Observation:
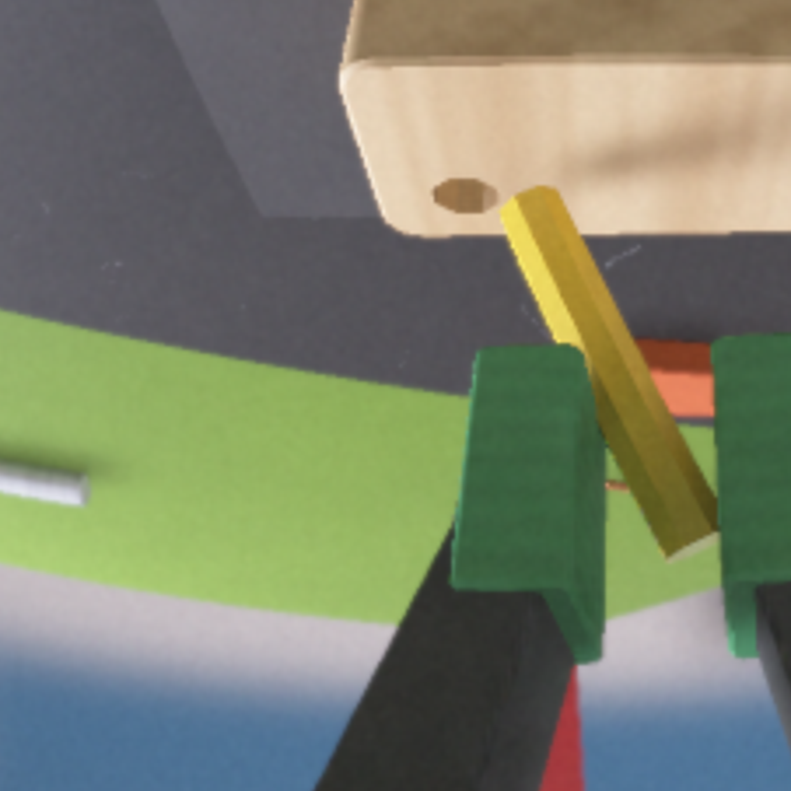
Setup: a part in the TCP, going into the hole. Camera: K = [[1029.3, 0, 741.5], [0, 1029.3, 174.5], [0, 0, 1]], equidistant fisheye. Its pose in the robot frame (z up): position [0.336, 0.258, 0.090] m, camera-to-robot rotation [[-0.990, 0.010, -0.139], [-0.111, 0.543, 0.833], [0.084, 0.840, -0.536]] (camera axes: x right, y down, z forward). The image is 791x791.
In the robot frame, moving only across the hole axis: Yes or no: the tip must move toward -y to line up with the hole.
no

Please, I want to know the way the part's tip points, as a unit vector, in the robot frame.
[0.39, -0.01, -0.92]

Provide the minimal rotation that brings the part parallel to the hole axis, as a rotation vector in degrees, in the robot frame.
[1, 23, 0]

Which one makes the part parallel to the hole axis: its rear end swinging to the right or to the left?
left

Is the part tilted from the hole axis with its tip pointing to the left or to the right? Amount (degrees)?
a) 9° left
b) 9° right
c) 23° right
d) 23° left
d

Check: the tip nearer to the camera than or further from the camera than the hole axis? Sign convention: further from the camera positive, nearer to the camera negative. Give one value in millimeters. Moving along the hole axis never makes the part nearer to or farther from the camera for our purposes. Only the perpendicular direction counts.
-3

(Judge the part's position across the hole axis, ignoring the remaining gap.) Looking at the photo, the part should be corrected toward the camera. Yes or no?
No

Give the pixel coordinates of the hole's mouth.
(465, 196)

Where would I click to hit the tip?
(529, 205)

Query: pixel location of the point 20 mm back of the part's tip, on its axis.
(609, 370)

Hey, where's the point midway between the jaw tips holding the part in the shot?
(655, 398)

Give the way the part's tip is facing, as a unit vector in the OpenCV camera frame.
[-0.47, -0.77, 0.43]

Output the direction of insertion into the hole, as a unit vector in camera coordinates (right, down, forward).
[-0.08, -0.84, 0.54]

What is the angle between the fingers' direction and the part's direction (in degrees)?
29

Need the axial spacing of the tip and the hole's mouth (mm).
3

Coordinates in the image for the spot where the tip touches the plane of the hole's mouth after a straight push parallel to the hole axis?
(530, 182)
